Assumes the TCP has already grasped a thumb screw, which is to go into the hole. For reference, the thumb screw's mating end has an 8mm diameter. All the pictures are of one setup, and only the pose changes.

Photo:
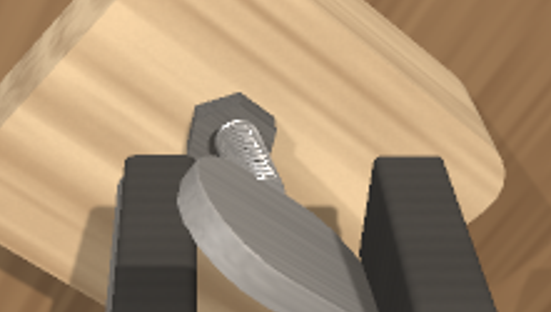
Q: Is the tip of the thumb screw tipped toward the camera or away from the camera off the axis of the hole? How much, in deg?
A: away, 3 degrees
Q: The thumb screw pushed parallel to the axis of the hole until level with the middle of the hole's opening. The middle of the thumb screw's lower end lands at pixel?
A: x=236, y=132

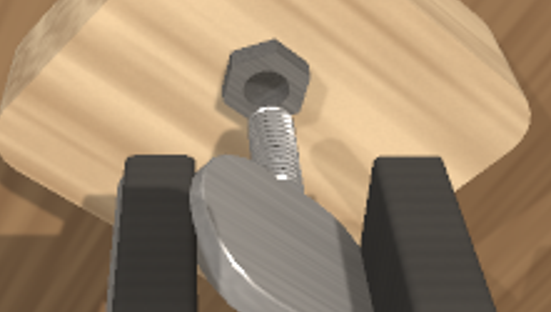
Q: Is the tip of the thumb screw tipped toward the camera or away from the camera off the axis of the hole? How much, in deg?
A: 0 degrees
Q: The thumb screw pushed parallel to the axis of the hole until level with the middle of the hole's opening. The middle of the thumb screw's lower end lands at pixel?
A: x=266, y=89

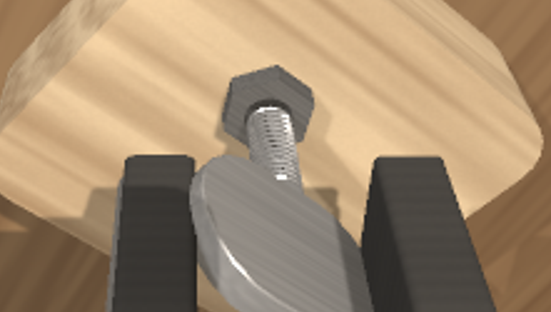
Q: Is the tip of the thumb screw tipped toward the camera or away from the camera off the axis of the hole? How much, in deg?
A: 0 degrees
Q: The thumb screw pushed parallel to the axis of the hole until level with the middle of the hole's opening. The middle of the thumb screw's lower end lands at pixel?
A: x=268, y=118

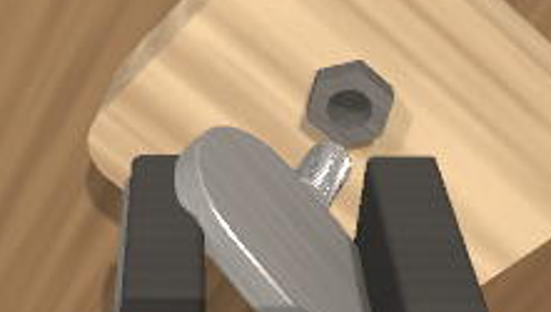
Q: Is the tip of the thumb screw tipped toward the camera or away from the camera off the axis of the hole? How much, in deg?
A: away, 12 degrees
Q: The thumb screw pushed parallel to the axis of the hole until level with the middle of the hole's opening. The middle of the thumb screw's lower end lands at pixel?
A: x=330, y=121

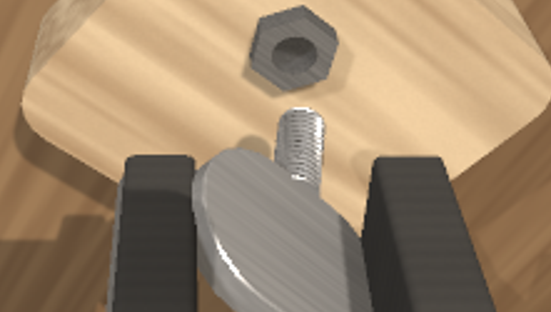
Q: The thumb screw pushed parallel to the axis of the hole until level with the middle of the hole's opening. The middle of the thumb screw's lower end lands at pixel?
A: x=293, y=75

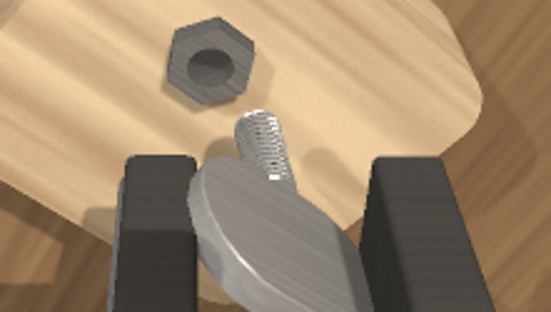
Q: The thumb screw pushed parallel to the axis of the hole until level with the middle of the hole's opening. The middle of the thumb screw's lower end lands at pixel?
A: x=253, y=95

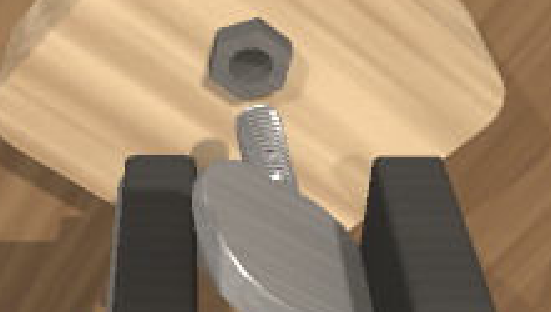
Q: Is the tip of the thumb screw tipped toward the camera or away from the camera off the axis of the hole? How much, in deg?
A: toward, 2 degrees
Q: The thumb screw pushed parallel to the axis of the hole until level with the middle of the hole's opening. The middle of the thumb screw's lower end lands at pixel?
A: x=251, y=60

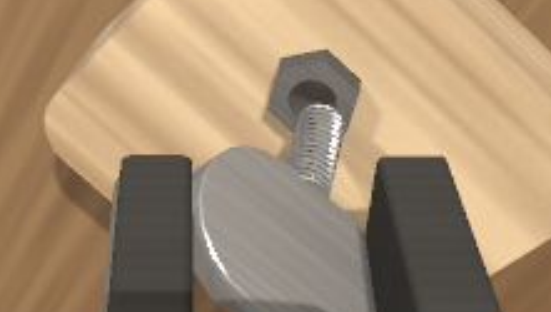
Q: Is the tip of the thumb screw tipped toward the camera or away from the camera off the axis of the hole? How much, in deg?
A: toward, 11 degrees
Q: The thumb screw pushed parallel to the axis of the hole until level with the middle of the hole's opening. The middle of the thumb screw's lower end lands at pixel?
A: x=324, y=111
